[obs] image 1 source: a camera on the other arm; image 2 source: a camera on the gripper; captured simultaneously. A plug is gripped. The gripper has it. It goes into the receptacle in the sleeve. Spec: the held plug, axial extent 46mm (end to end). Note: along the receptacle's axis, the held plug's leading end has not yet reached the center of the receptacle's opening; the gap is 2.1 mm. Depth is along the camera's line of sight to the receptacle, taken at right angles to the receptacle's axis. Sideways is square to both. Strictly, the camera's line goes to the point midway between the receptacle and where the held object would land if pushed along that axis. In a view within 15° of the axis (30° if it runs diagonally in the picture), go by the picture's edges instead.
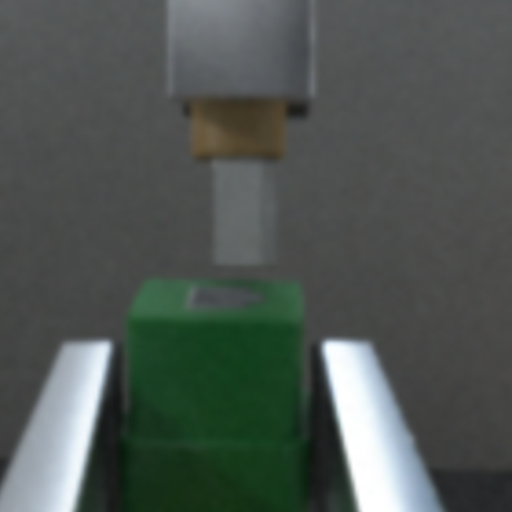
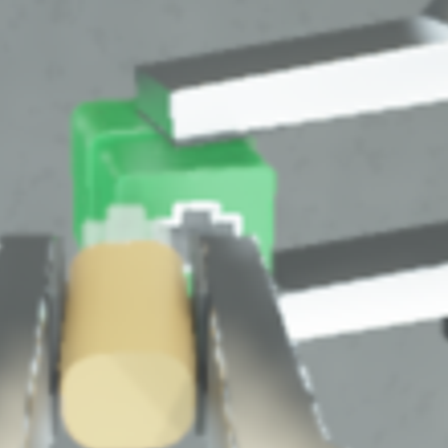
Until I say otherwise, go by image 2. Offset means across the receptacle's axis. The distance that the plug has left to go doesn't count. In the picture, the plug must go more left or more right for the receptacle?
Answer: More right
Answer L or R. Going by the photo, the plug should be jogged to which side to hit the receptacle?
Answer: R
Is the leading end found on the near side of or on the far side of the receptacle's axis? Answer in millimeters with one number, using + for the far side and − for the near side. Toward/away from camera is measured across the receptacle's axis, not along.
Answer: -6.7
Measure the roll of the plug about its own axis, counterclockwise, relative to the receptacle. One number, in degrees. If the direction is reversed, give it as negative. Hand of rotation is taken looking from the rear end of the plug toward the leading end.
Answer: 3
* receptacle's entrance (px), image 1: (219,297)
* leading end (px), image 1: (237,266)
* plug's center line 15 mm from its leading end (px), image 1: (238,159)
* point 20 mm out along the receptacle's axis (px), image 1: (220,145)
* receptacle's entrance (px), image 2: (196,244)
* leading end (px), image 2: (127,241)
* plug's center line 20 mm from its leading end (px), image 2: (127,301)
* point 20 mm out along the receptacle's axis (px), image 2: (232,300)
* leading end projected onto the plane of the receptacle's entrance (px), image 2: (124,236)
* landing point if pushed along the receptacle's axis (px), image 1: (237,281)
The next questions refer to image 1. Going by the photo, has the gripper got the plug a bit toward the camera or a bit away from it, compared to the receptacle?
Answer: A bit away from the camera, 10.3 mm.
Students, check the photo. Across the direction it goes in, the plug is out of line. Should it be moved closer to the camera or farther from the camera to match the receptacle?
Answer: Closer
